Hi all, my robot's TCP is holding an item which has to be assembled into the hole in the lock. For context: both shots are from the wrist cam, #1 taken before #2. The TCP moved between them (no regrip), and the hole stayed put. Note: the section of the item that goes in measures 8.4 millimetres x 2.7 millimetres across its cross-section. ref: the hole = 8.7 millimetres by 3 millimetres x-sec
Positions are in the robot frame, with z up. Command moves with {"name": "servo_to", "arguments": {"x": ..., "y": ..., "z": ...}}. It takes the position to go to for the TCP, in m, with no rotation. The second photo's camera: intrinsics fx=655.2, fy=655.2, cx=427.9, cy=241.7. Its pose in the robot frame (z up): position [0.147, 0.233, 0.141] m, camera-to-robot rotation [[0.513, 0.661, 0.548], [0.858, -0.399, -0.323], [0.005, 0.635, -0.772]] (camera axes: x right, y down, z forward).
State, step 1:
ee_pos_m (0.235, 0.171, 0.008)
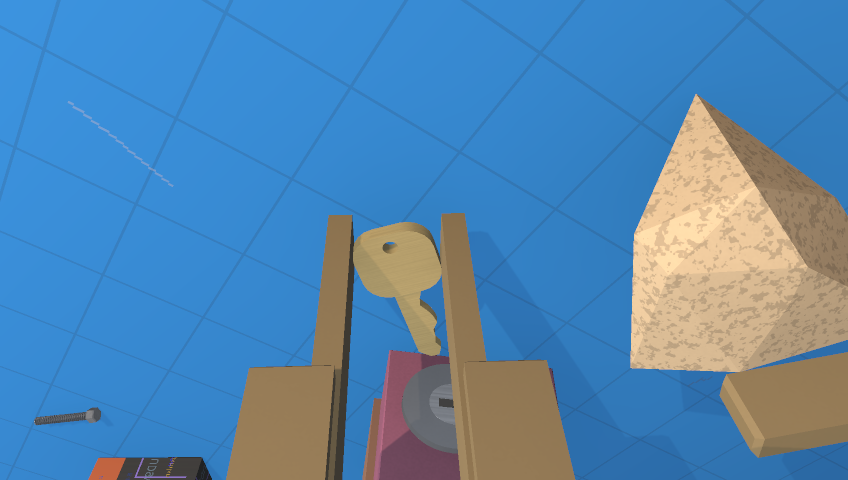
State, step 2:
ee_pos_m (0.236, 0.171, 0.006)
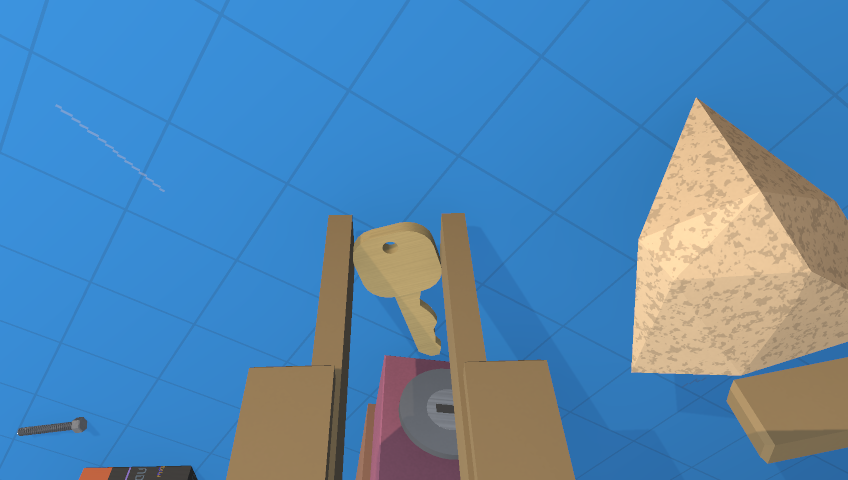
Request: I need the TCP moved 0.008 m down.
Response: {"name": "servo_to", "arguments": {"x": 0.236, "y": 0.171, "z": -0.002}}
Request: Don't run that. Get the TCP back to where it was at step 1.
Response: {"name": "servo_to", "arguments": {"x": 0.235, "y": 0.171, "z": 0.008}}
